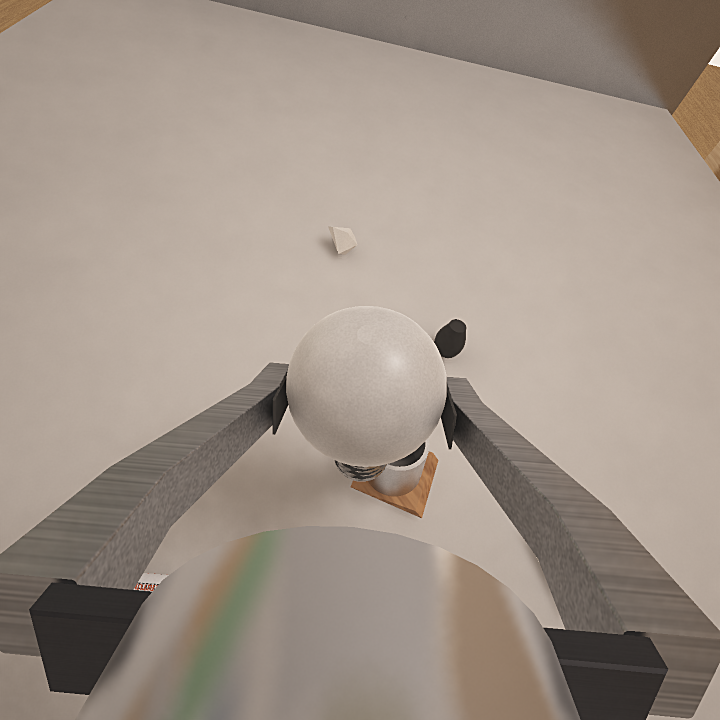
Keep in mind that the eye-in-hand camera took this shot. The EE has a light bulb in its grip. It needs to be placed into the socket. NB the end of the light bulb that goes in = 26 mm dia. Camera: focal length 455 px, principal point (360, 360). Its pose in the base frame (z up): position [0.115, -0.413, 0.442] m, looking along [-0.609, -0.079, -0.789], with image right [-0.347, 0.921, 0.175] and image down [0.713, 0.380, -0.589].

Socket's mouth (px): (398, 441)
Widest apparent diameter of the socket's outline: 55 px
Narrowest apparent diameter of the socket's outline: 47 px
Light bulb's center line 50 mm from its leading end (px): (365, 399)
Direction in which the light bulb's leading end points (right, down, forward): [-0.03, 0.60, 0.80]
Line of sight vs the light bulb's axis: 25°
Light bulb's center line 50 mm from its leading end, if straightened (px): (365, 394)
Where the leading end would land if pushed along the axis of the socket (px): (360, 460)
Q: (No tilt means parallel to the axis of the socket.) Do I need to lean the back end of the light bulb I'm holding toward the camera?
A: No.
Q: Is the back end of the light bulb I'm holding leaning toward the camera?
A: Yes.
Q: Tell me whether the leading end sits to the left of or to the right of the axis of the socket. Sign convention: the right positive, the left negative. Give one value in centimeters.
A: -1.7
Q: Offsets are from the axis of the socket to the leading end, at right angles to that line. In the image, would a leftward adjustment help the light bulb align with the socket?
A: No
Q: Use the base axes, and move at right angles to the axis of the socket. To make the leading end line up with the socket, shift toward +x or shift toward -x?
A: -x
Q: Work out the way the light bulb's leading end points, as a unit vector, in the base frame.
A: [-0.04, 0.14, -0.99]
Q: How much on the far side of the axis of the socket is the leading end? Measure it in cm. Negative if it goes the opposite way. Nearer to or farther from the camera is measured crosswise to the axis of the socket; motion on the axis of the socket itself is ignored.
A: -1.3
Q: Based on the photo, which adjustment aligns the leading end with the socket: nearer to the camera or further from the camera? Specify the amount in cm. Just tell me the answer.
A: Further, 1.3 cm
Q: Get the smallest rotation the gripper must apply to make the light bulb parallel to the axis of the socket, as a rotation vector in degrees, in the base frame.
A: [1, -2, 0]
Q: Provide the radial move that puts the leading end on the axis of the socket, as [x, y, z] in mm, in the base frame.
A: [-15.9, 13.6, 2.1]
